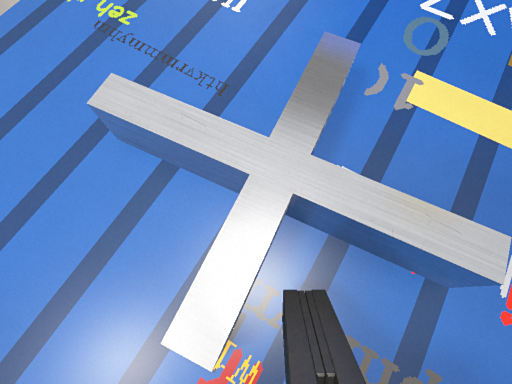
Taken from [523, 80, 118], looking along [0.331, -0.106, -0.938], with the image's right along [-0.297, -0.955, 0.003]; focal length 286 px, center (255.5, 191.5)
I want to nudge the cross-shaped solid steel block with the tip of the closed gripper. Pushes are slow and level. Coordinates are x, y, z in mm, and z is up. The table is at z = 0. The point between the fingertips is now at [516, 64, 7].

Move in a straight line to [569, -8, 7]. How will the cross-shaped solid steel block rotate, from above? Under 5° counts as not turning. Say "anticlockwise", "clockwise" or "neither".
anticlockwise

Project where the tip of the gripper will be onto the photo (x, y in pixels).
[413, 131]

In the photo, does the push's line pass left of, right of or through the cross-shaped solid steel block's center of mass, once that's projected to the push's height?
Right of it
